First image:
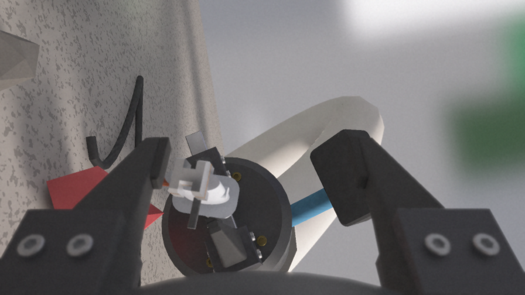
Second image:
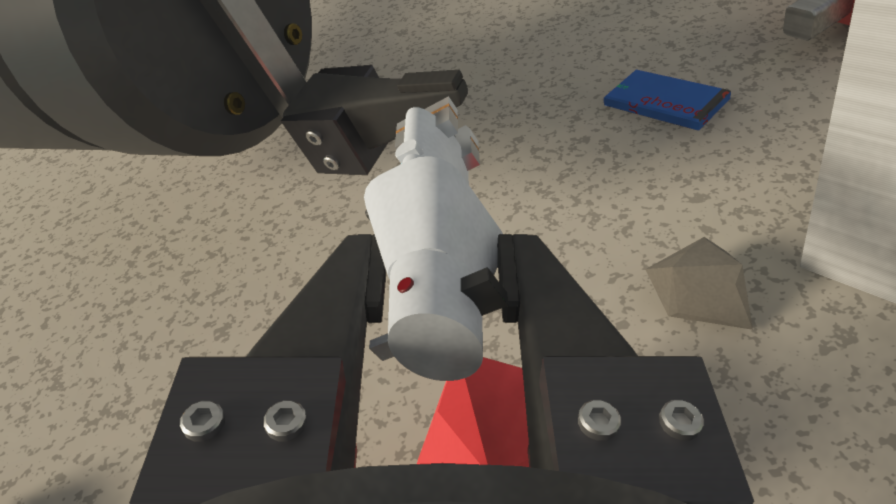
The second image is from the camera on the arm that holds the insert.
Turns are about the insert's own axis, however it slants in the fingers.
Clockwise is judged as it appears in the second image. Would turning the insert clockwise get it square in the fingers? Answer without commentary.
Yes
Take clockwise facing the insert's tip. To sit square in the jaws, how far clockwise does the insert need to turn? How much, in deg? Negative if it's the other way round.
-31
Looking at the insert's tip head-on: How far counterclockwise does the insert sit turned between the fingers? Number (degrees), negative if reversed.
-31
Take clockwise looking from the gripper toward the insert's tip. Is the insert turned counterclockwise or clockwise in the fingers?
Counterclockwise
